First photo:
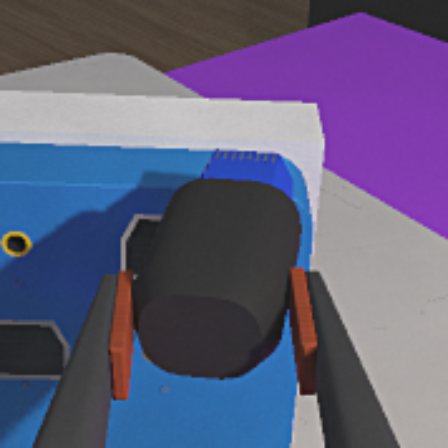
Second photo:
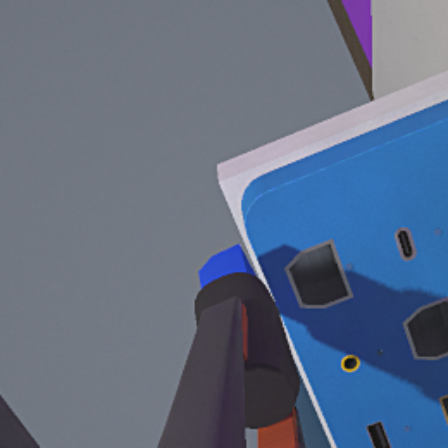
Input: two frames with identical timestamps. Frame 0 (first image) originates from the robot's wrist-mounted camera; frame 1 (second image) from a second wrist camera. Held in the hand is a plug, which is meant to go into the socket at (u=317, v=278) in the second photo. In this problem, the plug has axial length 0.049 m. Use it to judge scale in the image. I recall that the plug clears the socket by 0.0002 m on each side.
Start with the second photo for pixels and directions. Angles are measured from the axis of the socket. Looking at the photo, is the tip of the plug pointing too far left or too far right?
It's pointing too far left.
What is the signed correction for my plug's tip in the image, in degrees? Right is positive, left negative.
2°
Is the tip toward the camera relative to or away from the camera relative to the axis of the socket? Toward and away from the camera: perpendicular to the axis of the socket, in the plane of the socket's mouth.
toward
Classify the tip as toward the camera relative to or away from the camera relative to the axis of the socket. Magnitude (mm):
toward, 11 mm
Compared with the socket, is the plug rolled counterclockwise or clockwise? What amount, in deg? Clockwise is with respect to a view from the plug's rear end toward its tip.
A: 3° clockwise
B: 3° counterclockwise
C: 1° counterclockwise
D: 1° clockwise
B
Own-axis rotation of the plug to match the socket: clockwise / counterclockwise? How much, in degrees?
clockwise, 3°
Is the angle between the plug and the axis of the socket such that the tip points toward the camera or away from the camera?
toward
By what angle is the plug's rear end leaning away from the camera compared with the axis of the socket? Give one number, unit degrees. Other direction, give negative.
10
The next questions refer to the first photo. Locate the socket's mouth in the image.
[168, 248]
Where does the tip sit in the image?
[247, 182]
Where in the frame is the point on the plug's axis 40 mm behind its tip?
[210, 304]
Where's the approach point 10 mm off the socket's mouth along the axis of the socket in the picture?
[167, 275]
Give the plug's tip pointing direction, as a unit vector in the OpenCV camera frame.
[0.14, -0.53, 0.83]
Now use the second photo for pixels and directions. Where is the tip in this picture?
[230, 277]
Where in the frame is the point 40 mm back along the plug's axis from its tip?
[251, 371]
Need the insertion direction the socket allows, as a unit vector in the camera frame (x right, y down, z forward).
[-0.10, -0.46, 0.88]
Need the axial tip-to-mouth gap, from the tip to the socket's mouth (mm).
11 mm
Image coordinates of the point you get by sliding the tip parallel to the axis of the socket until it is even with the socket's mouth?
[228, 262]
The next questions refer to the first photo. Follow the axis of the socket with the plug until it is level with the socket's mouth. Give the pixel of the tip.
[245, 155]
